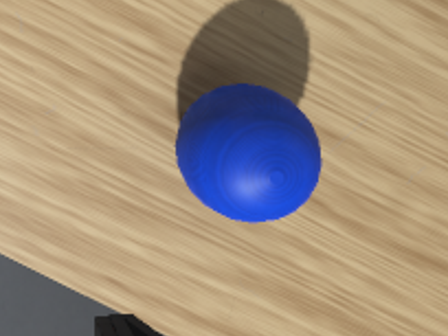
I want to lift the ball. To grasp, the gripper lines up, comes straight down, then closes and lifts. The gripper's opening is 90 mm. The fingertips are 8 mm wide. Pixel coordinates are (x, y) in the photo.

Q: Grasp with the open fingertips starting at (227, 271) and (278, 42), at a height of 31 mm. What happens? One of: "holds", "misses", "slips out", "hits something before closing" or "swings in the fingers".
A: holds
